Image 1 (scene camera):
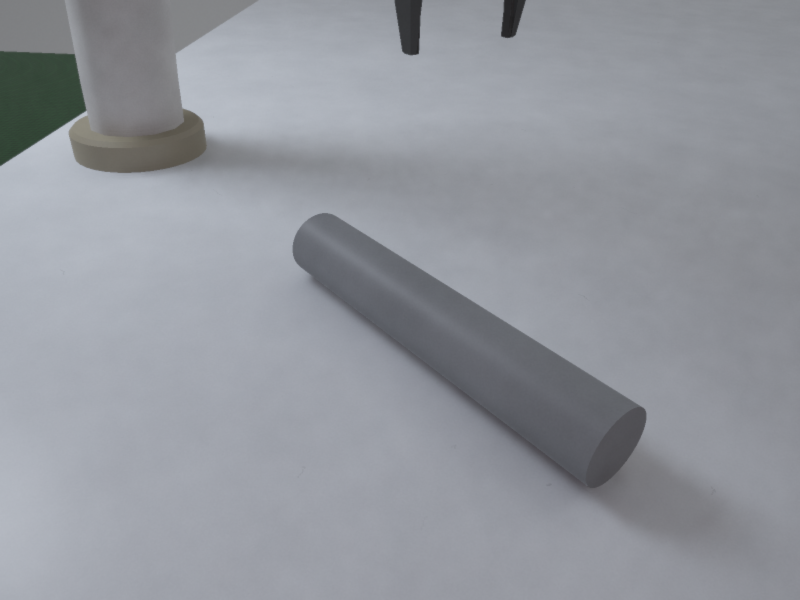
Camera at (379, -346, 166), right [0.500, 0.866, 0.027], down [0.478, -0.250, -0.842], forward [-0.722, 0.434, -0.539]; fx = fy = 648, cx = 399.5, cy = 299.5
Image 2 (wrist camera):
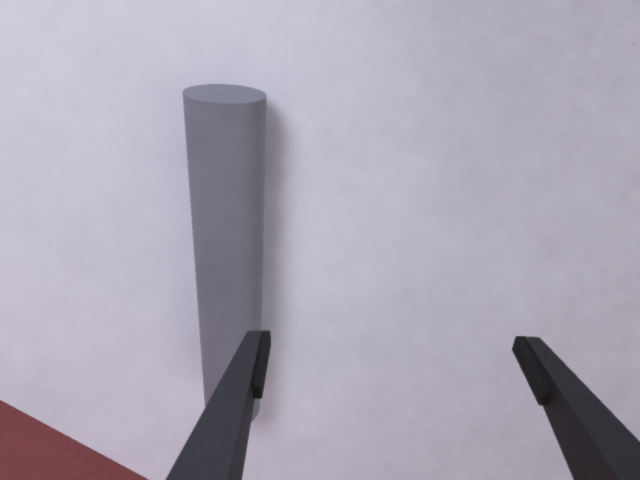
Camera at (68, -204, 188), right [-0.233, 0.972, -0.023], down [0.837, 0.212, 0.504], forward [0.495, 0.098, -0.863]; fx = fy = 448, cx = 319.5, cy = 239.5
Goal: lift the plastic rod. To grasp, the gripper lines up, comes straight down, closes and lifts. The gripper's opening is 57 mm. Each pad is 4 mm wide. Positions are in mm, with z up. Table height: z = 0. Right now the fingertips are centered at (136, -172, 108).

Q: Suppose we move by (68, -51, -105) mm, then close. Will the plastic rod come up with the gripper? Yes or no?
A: Yes
